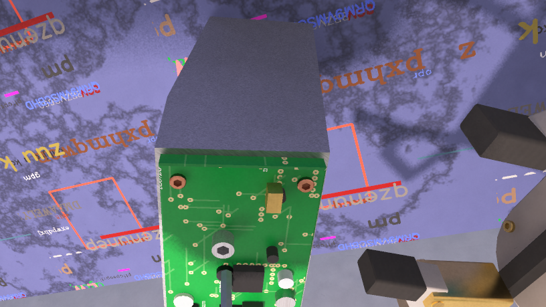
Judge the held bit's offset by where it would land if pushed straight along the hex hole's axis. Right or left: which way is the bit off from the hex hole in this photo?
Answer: It's off to the right.
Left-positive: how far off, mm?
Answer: -1.0 mm
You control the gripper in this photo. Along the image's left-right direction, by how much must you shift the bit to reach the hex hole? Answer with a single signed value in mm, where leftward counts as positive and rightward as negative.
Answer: +1.0 mm
